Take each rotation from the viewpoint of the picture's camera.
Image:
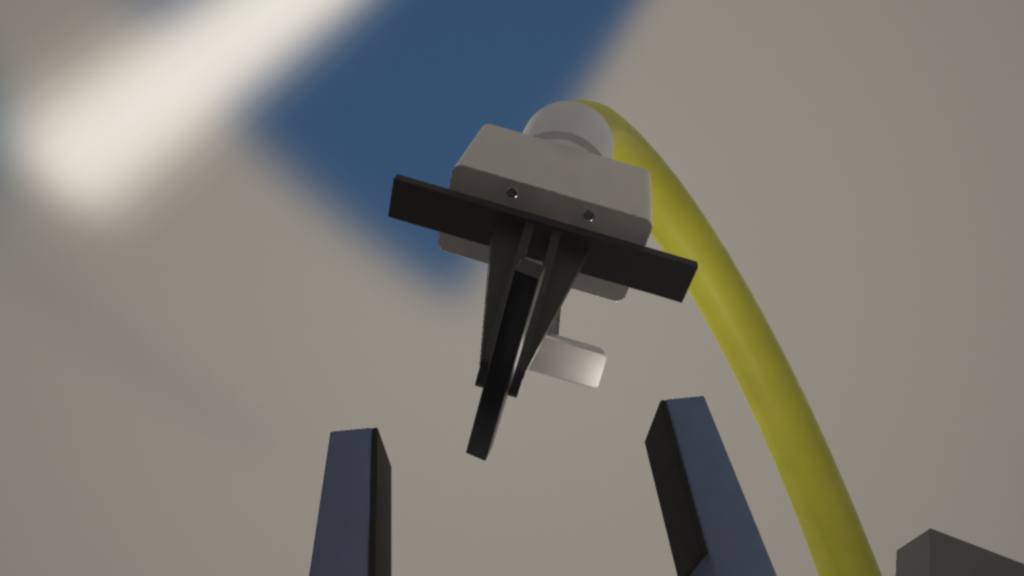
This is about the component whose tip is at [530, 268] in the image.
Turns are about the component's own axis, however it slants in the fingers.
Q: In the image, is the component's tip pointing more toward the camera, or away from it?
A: toward
